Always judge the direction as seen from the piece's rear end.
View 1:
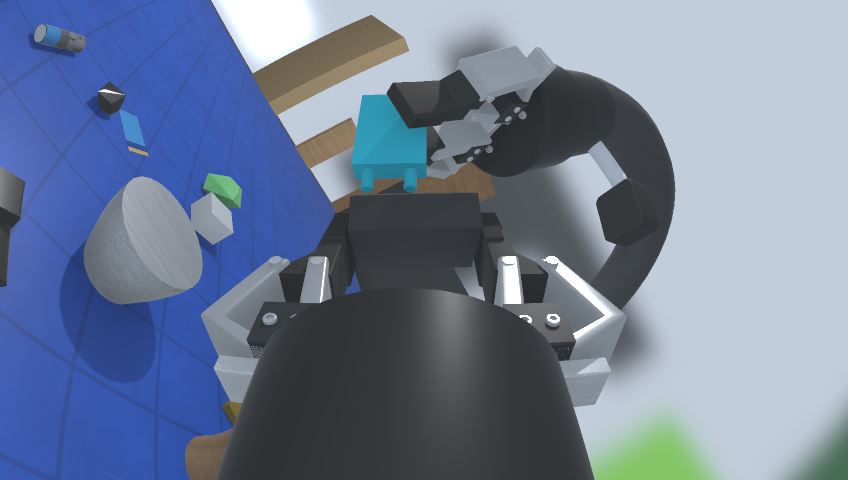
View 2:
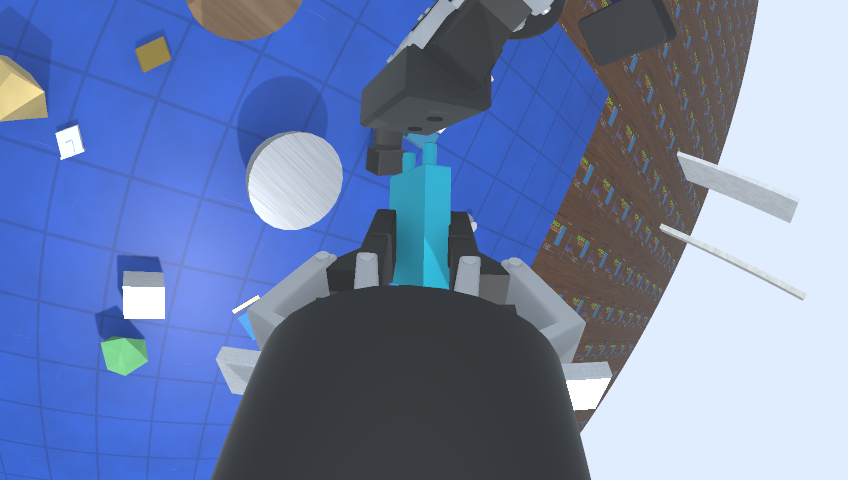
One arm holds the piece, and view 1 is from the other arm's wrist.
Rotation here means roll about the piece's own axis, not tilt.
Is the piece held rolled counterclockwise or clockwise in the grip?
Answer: Clockwise

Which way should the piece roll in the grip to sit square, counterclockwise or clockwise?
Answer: Counterclockwise
